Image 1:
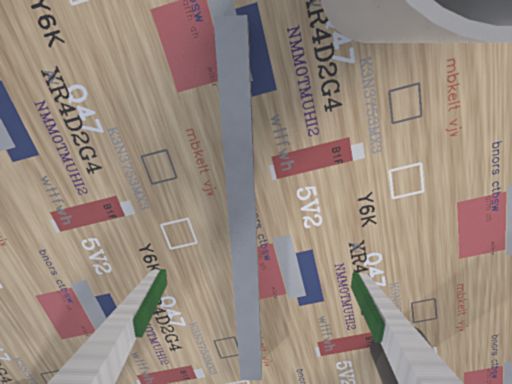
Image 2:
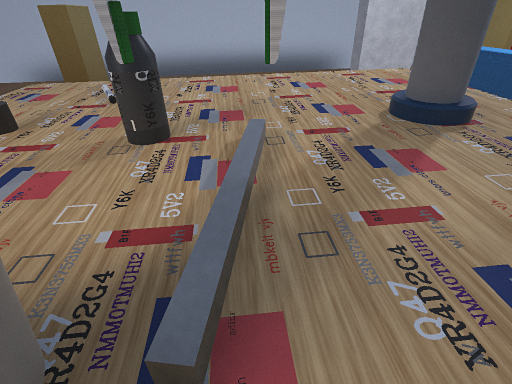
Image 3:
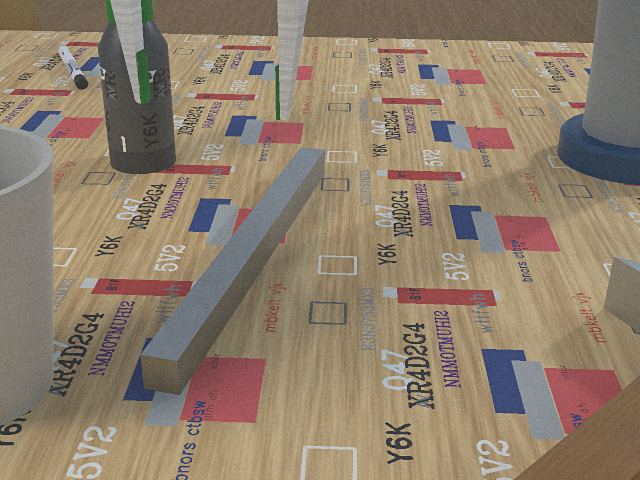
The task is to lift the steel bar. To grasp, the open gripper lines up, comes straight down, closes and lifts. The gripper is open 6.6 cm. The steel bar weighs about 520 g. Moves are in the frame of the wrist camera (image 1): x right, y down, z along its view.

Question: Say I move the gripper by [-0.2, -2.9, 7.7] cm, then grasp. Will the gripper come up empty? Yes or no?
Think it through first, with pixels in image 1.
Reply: Open fingertips: [201, 194] and [307, 196]
Their height above the table: 0.7 cm
Way in: clear.
The fingers overlap it by 1.0 cm from their tips.
Width at the pads: 1.6 cm
Once gripped, the pads press on it head-on.
Weight: about 520 g
Center of mass: [243, 231], 2.4 cm horizontally from the middle of where it's gripped
The pads can hold that.
Answer: No

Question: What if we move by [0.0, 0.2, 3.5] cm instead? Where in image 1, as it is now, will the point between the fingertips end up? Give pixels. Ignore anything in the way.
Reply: [258, 261]

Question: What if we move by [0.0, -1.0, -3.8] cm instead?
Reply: [260, 283]

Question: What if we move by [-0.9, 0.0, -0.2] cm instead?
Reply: [232, 279]

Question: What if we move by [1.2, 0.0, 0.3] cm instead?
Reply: [290, 275]

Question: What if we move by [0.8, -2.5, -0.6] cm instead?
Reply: [282, 209]

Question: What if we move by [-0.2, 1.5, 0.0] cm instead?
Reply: [254, 319]

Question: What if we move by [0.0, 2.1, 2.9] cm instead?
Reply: [258, 306]
